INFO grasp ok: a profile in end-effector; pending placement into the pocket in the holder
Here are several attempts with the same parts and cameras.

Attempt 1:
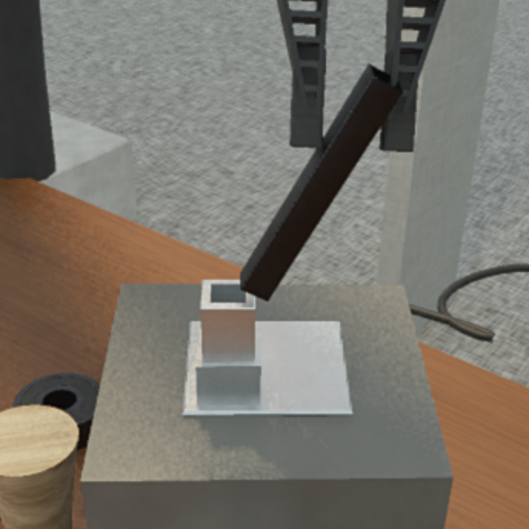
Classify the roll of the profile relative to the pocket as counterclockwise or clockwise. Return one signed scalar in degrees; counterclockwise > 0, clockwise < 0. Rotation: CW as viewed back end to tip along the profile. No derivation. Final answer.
0.3

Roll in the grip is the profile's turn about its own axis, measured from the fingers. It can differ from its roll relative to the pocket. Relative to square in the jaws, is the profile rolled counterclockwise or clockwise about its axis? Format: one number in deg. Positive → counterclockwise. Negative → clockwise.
-0.2

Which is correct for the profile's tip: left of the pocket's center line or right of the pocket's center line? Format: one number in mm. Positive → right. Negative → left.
8.0
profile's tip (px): [254, 287]
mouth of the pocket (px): [228, 293]
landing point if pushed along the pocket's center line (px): [254, 298]

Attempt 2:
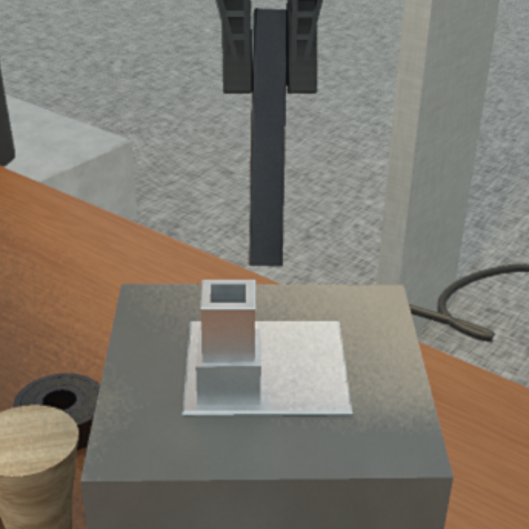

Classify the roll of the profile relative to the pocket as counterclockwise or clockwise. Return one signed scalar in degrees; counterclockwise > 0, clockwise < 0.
2.9

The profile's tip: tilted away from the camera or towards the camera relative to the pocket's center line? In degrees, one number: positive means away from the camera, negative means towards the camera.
-30.2

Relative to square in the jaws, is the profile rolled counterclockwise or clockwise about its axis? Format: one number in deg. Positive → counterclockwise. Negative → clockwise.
0.6

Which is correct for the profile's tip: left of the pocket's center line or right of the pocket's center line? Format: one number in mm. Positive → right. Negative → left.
11.5
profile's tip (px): [265, 266]
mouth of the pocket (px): [228, 293]
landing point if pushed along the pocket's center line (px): [265, 293]

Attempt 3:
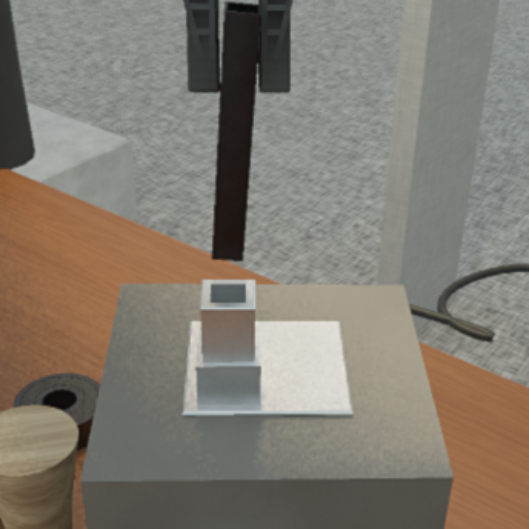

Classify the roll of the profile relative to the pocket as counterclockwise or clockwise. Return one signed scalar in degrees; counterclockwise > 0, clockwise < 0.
-0.2

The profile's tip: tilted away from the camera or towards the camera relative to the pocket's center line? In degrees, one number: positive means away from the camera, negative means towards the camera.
-0.1

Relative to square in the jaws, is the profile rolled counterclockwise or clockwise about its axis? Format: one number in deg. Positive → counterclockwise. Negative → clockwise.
0.0

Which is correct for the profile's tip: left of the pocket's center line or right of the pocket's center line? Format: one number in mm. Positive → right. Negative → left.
-0.1
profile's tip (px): [227, 252]
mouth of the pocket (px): [228, 293]
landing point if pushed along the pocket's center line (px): [228, 278]

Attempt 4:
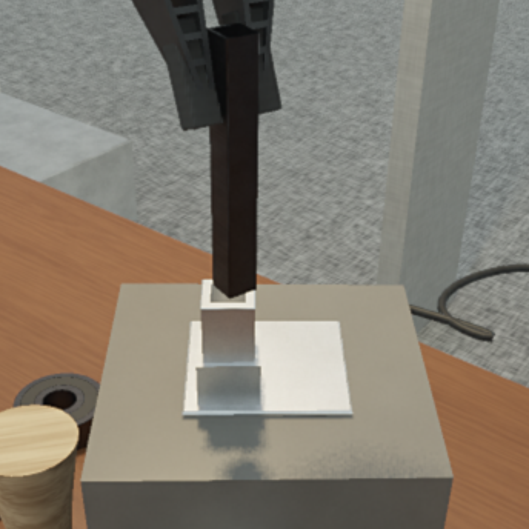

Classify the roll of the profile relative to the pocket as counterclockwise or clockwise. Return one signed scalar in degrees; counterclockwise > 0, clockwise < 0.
32.9

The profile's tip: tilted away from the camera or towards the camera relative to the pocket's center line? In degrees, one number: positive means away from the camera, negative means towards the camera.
0.0

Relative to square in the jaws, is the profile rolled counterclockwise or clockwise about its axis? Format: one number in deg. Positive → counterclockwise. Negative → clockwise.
0.0

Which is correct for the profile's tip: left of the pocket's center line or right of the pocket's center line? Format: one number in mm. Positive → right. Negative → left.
2.0
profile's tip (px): [234, 286]
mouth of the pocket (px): [228, 293]
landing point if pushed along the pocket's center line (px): [234, 313]

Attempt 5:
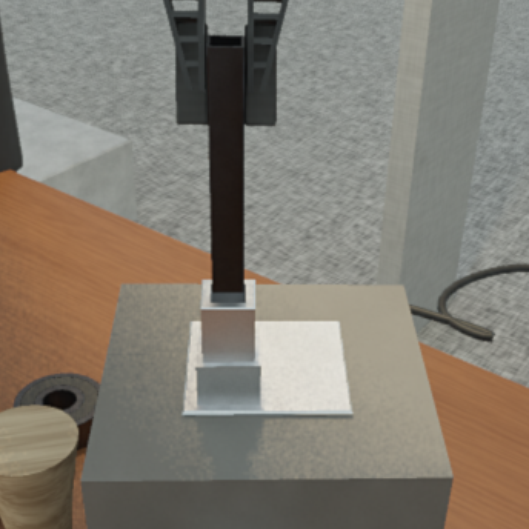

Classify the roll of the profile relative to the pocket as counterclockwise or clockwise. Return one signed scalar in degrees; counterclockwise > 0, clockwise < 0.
0.0

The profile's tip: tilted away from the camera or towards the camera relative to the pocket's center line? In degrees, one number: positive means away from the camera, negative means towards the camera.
0.0

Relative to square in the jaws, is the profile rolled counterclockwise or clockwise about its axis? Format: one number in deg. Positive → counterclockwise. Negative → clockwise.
0.0

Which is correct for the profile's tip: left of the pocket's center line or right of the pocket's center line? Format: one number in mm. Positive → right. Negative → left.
0.0
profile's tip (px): [228, 284]
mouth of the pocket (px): [228, 293]
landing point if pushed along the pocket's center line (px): [228, 293]
